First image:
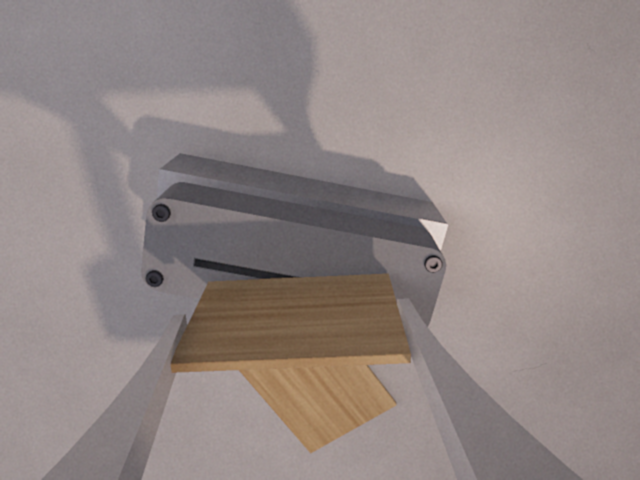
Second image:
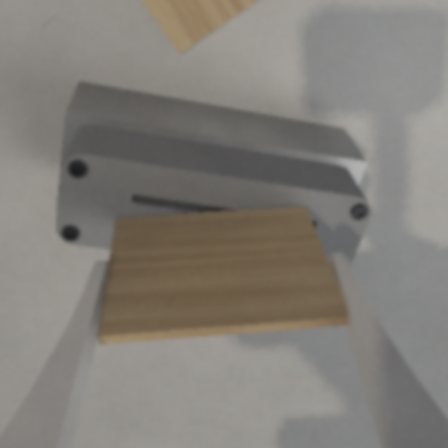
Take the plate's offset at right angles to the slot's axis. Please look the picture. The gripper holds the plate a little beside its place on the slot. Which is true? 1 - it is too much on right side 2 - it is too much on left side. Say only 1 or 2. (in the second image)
2
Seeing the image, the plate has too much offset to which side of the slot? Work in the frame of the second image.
The left
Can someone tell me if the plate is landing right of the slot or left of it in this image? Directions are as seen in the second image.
It's landing left of it.
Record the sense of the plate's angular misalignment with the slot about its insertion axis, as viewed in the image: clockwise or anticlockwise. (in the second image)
anticlockwise
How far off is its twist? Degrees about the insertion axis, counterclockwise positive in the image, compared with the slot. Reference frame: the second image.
+14
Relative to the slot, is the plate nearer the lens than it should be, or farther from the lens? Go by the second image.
Nearer
